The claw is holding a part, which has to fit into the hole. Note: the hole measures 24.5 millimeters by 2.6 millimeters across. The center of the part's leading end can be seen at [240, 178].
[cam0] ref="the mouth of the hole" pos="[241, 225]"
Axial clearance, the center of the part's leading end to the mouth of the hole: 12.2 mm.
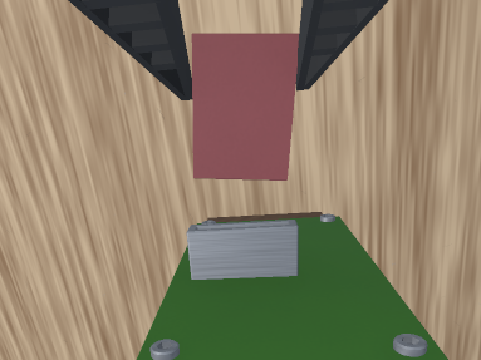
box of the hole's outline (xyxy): [196, 221, 288, 228]
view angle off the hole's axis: 75°
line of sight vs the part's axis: 79°
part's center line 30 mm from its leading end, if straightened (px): [233, 45]
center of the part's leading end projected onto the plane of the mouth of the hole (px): [242, 225]
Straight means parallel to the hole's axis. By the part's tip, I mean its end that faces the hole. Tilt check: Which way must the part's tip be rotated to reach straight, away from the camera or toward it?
The tip must be rotated 2° toward the camera.
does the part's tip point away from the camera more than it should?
yes
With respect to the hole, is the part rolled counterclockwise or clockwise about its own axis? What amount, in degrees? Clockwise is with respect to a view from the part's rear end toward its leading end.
counterclockwise, 1°
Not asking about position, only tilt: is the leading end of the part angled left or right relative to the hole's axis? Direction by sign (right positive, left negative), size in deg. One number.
-5
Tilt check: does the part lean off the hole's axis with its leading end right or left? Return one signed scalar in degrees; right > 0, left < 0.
-5
